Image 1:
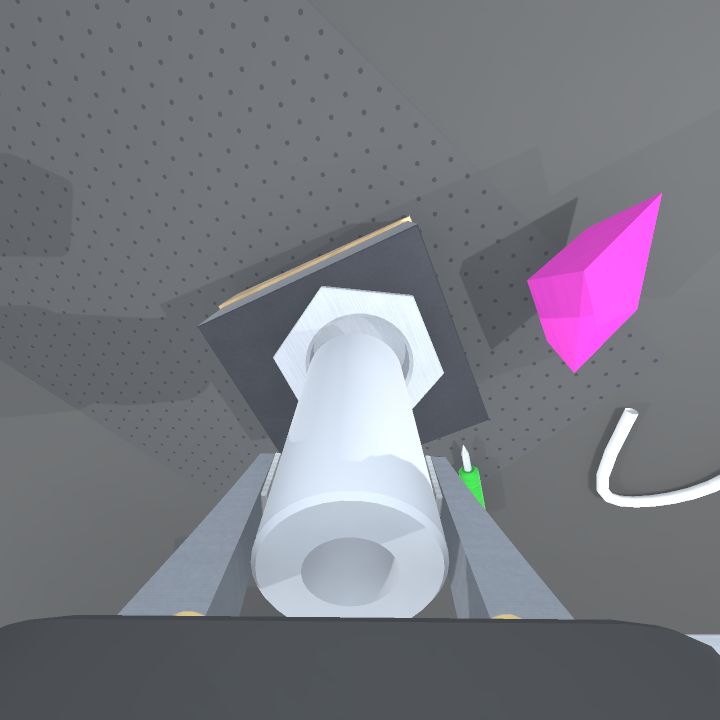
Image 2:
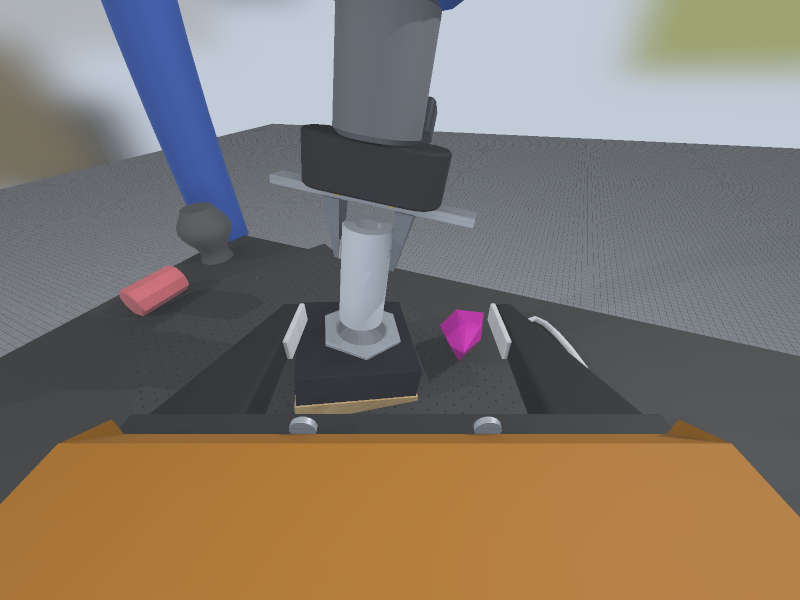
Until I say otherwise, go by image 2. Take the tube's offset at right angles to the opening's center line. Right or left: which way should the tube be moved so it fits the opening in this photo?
right

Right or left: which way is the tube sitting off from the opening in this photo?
left

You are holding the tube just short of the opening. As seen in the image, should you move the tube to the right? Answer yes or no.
Yes
